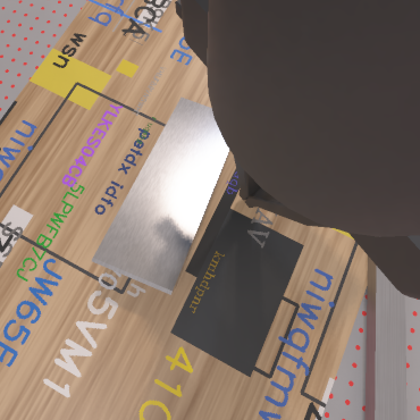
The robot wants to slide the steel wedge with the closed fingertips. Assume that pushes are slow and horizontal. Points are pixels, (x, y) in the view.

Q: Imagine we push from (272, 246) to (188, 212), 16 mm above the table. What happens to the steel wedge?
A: It slides along with almost no turn.
